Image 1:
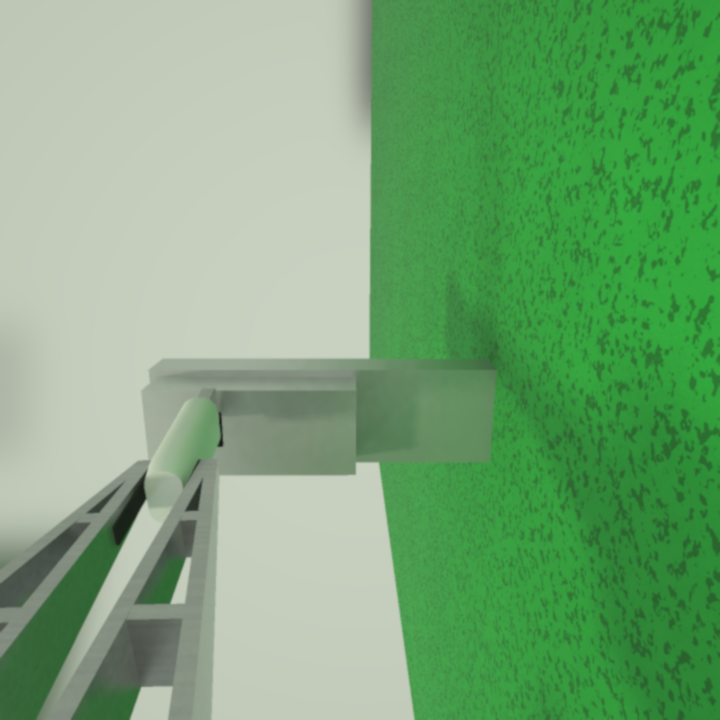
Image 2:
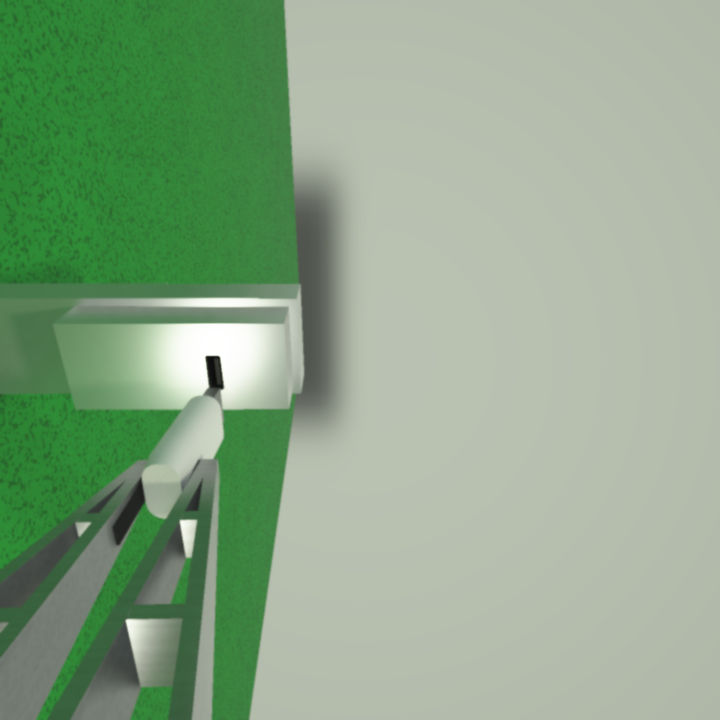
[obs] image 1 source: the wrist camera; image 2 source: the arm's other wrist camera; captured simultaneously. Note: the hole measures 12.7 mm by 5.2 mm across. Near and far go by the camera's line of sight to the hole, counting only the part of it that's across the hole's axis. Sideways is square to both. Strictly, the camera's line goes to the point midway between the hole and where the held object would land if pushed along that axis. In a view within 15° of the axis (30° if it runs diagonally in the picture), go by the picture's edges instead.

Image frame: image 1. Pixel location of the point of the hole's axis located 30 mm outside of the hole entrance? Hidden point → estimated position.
[189, 470]
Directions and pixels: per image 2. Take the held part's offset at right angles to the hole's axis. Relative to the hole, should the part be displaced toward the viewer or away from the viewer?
Toward the viewer
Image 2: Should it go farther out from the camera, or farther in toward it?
Farther in toward the camera, 9.2 mm.
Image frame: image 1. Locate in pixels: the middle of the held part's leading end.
[210, 404]
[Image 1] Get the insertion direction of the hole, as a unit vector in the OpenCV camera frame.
[-0.02, -0.26, 0.96]
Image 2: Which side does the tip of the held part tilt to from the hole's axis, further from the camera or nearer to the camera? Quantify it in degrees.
5° further
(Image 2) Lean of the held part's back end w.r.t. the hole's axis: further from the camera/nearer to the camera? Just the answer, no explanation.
nearer
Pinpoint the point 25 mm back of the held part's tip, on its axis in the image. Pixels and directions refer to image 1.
[191, 444]
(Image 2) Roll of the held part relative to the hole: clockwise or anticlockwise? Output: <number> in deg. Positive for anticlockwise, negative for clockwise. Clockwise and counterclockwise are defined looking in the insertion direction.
1
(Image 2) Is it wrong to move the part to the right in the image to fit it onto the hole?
Yes
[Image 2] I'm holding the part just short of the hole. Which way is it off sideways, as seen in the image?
Right.
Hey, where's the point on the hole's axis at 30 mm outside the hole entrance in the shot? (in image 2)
[190, 423]
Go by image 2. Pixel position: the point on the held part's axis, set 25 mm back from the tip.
[193, 441]
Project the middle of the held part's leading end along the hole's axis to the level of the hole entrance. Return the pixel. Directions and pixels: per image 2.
[217, 399]
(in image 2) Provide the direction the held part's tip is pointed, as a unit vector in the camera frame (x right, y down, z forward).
[0.00, -0.34, 0.94]
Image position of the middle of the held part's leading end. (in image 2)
[215, 404]
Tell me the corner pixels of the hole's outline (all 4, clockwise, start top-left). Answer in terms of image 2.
[204, 355], [220, 355], [224, 389], [208, 389]
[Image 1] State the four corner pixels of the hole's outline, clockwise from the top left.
[205, 412], [221, 412], [223, 447], [208, 447]
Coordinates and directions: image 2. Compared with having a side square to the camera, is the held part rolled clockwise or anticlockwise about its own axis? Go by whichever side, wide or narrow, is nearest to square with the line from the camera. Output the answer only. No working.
anticlockwise
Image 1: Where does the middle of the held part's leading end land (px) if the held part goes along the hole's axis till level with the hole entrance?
[213, 401]
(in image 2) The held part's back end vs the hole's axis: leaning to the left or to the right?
left
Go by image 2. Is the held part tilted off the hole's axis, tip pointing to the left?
no
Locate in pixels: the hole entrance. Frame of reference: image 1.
[214, 429]
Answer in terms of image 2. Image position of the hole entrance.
[214, 372]
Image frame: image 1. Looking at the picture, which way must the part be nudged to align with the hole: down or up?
Down
